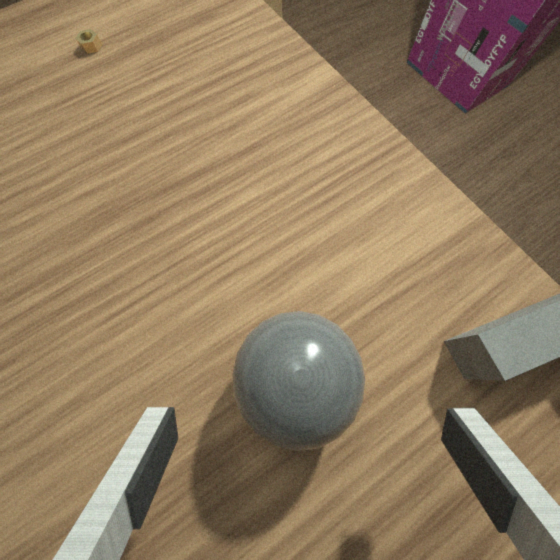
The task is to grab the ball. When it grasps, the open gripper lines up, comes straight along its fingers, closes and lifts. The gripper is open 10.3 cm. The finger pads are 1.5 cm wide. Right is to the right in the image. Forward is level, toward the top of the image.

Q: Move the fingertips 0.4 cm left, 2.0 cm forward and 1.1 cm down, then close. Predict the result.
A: It's held firmly, and lifts cleanly.

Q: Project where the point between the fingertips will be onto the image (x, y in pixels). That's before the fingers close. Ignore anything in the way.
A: (296, 369)

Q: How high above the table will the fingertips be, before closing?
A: 4.5 cm
